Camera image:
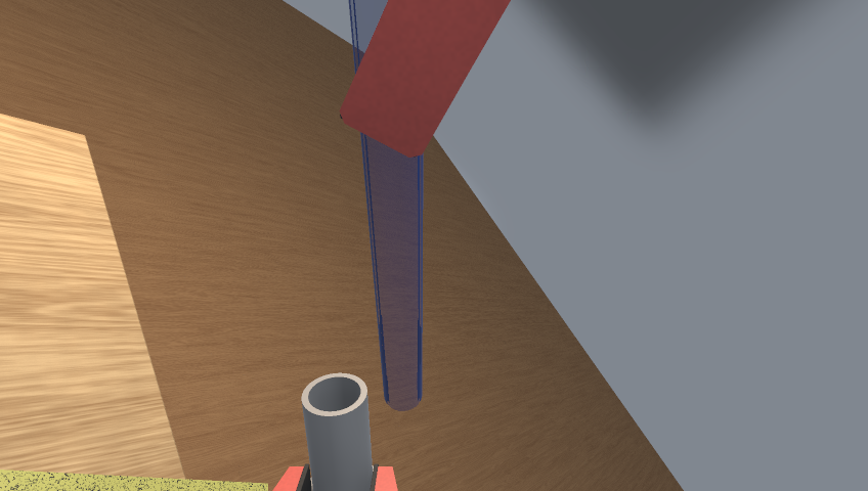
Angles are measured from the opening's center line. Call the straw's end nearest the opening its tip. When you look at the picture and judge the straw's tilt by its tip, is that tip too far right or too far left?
The tip is too far right.
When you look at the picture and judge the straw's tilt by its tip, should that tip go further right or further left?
The tip should go further left.
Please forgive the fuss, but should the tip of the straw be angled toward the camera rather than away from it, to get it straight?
Yes
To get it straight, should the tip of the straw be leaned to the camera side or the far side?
Lean it 19° to the camera side.
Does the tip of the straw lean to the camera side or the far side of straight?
It leans to the far side, by 19°.
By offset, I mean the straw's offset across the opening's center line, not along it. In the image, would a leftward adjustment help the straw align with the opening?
Yes
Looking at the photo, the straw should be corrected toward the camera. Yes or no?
No
